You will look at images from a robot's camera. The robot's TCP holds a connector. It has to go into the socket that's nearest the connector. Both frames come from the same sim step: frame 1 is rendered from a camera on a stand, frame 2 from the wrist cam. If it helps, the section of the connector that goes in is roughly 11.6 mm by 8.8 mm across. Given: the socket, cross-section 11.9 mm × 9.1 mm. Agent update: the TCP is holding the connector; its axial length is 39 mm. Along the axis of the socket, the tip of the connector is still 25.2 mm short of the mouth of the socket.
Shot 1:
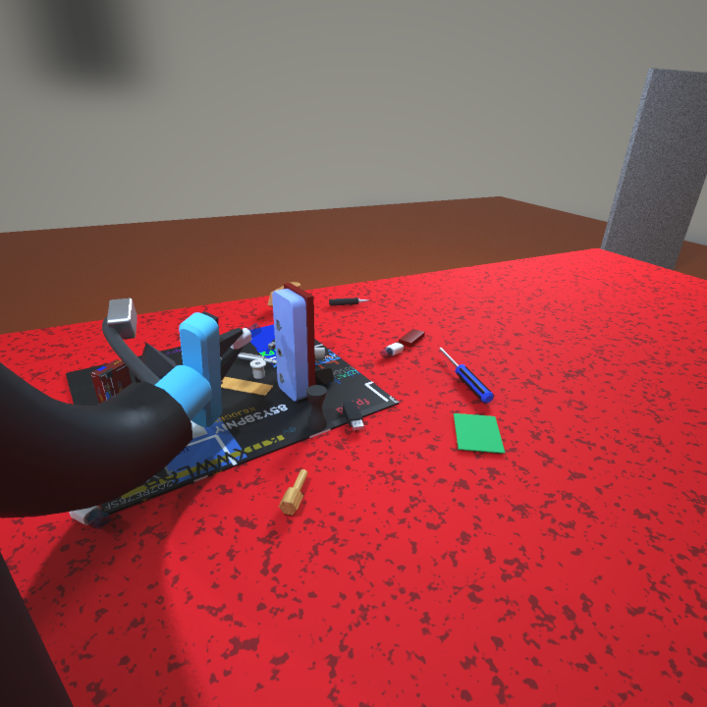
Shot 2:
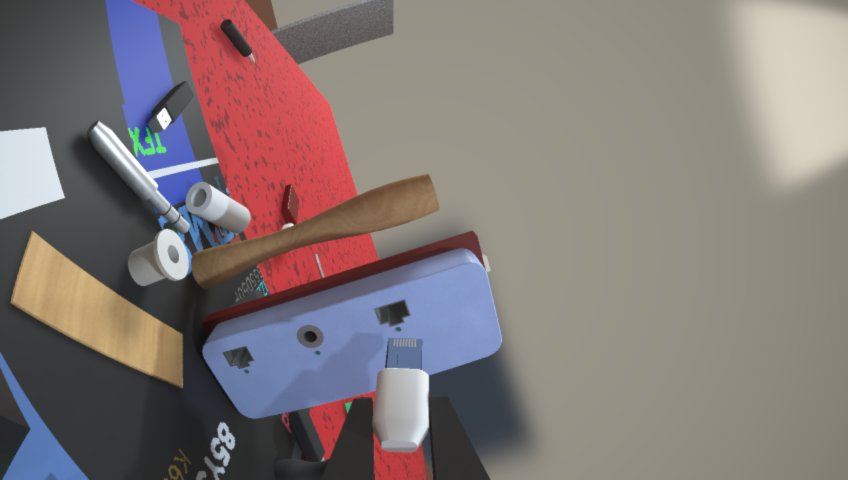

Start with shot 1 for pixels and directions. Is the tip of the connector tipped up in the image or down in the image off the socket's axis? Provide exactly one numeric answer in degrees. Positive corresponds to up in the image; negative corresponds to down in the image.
16
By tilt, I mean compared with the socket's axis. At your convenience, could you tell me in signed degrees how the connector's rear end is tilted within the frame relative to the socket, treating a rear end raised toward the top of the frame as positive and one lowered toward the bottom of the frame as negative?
-16°
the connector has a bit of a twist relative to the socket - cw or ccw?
cw
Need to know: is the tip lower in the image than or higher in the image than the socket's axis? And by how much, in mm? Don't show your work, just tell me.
higher, 3 mm
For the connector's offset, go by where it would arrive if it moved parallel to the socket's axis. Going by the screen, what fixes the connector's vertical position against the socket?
Bring it lower
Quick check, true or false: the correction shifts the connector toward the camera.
False
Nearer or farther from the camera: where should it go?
farther
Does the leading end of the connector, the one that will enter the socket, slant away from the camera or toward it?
away
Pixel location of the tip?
(258, 327)
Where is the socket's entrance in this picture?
(278, 325)
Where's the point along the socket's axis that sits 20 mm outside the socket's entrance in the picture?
(262, 329)
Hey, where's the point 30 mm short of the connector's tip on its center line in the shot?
(237, 340)
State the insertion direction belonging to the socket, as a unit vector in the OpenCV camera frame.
[0.81, -0.26, 0.53]
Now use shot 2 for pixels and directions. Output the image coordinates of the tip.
(405, 344)
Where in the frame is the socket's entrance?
(392, 312)
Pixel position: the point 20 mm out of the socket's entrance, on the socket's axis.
(395, 338)
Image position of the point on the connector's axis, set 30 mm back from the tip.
(400, 419)
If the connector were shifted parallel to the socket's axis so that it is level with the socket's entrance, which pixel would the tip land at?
(400, 310)
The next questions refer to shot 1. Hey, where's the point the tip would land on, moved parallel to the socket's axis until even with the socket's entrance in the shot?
(277, 322)
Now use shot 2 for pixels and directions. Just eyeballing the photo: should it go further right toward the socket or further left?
It should go further left.
